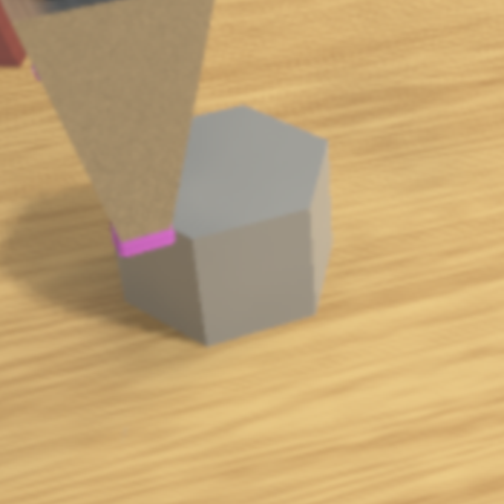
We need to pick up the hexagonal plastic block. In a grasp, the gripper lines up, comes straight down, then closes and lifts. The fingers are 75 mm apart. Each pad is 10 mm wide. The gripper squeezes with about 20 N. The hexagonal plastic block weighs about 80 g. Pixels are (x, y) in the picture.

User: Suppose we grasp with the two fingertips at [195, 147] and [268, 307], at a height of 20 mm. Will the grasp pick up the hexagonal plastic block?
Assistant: Yes.
